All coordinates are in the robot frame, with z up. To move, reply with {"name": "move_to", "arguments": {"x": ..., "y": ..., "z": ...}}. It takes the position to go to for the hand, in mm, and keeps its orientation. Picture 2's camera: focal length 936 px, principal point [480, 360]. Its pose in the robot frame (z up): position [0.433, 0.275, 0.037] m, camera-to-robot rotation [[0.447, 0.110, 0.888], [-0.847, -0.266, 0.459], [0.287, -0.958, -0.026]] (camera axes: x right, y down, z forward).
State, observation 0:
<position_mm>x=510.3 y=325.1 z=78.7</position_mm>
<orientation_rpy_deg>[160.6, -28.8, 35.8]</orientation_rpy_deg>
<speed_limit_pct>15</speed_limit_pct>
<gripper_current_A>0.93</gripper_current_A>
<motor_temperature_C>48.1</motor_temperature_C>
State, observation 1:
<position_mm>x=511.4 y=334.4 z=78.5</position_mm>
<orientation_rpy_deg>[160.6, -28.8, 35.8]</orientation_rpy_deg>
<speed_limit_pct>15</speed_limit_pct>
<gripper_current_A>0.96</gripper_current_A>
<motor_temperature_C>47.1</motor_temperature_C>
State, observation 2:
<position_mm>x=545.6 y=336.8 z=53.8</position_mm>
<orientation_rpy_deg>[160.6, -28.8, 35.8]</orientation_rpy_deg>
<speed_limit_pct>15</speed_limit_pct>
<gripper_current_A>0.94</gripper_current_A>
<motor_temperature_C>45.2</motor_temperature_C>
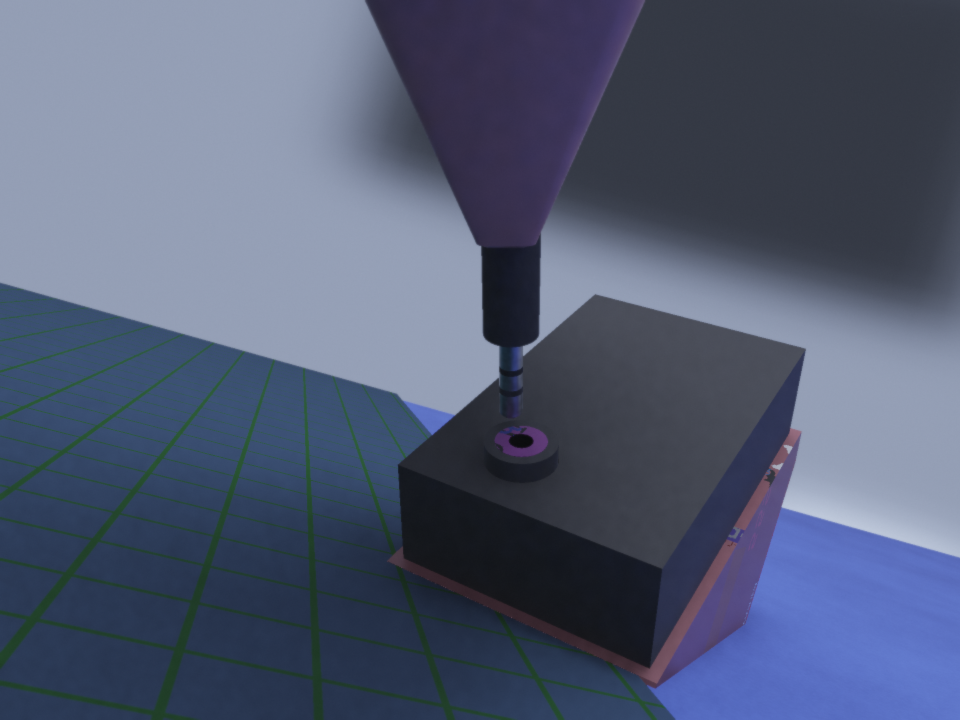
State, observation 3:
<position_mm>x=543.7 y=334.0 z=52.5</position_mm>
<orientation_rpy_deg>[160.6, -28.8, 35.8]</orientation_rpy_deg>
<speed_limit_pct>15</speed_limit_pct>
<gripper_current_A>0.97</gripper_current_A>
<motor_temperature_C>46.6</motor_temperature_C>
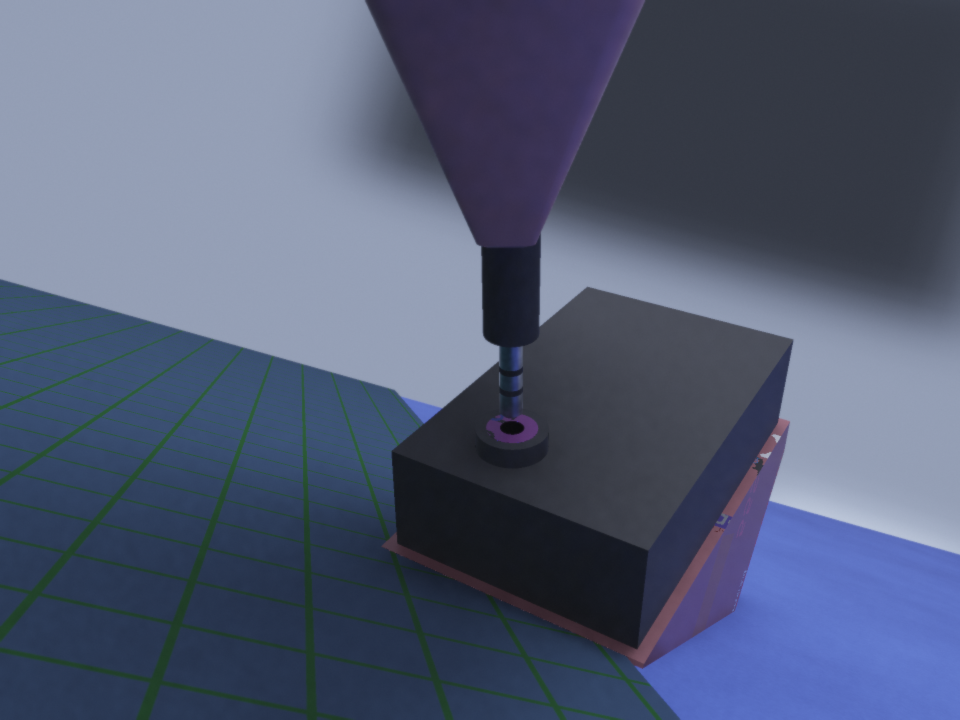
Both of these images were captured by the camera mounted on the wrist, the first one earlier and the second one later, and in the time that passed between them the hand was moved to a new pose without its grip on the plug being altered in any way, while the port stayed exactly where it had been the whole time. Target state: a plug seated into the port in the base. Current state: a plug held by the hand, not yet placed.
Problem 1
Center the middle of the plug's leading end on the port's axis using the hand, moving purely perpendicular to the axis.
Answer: {"name": "move_to", "arguments": {"x": 543.4, "y": 333.5, "z": 52.3}}
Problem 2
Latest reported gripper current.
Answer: 0.97 A
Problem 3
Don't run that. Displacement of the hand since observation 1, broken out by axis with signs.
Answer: x=32.3 y=-0.4 z=-26.0
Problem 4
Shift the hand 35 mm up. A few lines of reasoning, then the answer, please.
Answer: Now at x=543.7 y=334.0 z=52.5
Move by x=0.0 y=0.0 z=35.0
x: 543.7 + 0.0 = 543.7
y: 334.0 + 0.0 = 334.0
z: 52.5 + 35.0 = 87.5
Answer: {"name": "move_to", "arguments": {"x": 543.7, "y": 334.0, "z": 87.5}}
